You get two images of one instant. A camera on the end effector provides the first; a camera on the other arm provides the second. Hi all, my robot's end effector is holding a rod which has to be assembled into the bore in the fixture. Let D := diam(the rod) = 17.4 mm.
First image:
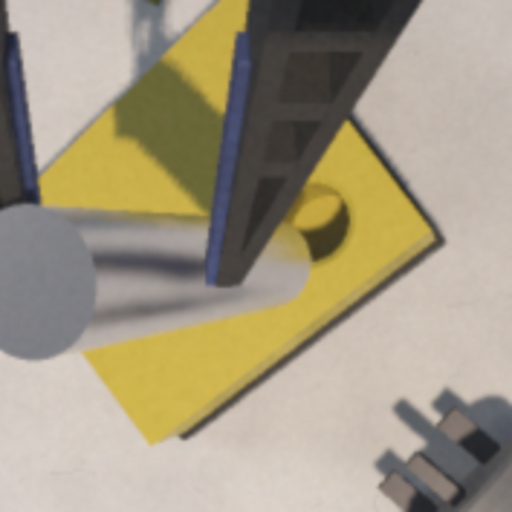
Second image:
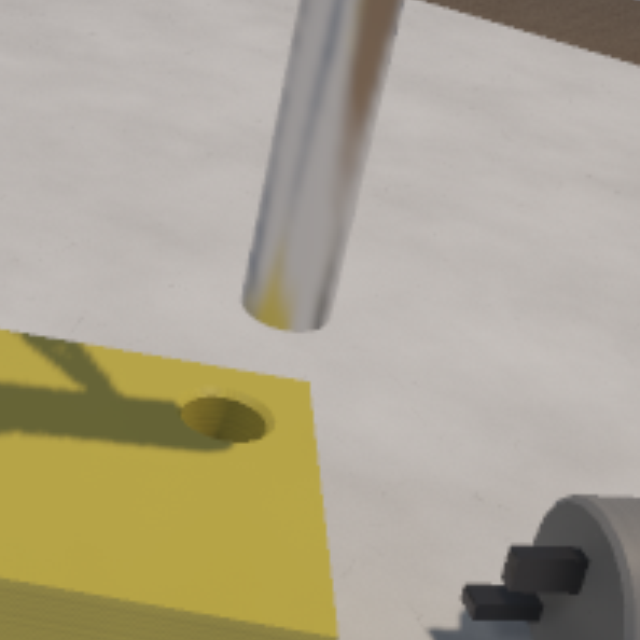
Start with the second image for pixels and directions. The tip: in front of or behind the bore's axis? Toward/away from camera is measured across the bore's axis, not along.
in front
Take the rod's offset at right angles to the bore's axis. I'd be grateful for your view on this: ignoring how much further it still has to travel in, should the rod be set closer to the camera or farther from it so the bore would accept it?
farther
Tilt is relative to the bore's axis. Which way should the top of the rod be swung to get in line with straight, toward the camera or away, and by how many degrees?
Away from the camera, 7°
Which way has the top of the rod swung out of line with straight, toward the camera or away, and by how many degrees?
Toward the camera, 7°
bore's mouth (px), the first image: (309, 222)
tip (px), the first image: (267, 264)
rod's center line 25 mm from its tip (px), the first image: (226, 268)
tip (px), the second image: (285, 305)
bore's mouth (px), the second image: (225, 413)
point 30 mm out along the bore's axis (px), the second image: (251, 281)
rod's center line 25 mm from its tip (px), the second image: (310, 190)
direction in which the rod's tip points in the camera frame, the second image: [-0.12, 0.89, 0.44]
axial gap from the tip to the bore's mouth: 30.5 mm
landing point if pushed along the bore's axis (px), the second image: (257, 443)
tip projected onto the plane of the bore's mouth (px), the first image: (293, 270)
